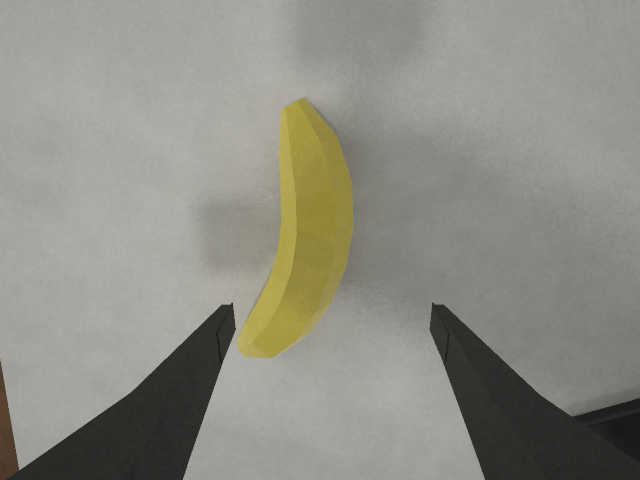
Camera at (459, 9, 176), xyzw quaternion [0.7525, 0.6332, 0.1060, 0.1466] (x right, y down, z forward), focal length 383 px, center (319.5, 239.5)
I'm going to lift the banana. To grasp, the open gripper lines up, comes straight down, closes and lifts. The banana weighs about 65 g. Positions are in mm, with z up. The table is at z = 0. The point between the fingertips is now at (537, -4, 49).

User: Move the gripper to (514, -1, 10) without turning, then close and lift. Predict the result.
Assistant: It's held firmly, and lifts cleanly.
